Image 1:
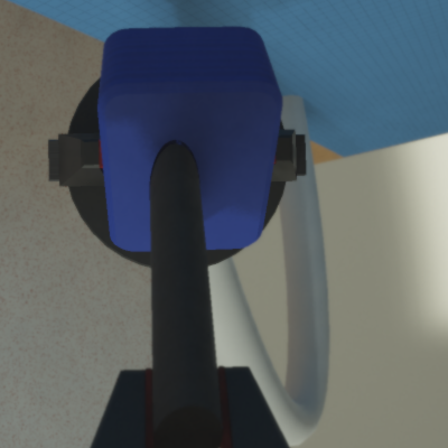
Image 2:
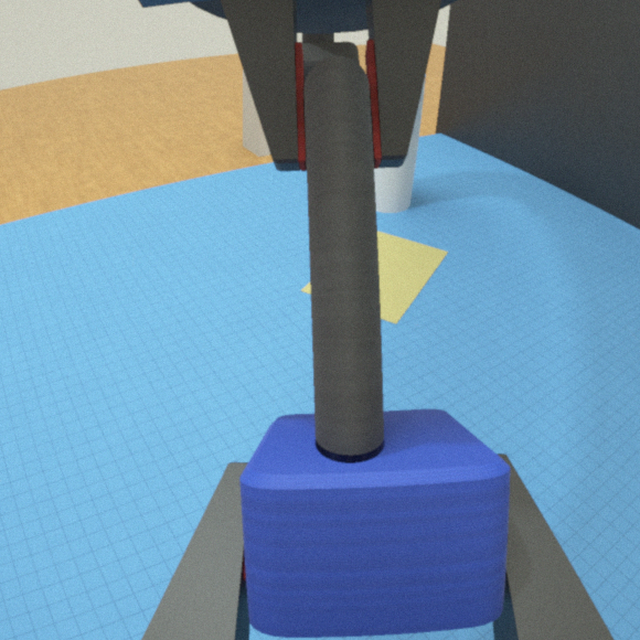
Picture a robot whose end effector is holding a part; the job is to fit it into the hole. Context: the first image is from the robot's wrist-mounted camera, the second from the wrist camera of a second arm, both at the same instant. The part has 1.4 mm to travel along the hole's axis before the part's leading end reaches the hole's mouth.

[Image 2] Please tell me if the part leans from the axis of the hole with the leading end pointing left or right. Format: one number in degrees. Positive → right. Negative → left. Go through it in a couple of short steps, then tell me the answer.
Leading end at (349, 432)
50 mm back along its center line: (340, 173)
If it were straight, that would be at (340, 173)
The difference has a component of 0.0 px left
At about 5.14 px/mm, that's 0.0 / 5.14 = 0.0 mm
Its rear end leans asin(0.0 / 50) = 0° that way
Answer: 0
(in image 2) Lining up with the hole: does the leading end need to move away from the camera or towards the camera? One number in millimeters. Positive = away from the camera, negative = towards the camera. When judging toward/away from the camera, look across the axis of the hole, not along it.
0.0
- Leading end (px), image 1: (174, 196)
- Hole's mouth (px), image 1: (174, 192)
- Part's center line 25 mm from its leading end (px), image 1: (179, 272)
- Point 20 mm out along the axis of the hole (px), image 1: (178, 251)
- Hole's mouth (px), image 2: (349, 439)
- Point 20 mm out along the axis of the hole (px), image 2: (346, 336)
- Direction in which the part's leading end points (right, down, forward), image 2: [0.03, 1.00, -0.07]
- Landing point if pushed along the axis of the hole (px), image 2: (349, 439)
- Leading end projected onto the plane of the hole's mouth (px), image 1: (174, 192)
